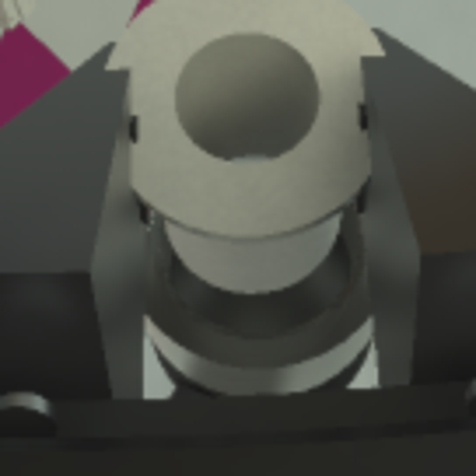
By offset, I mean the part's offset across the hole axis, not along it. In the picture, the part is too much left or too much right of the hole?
Too much left
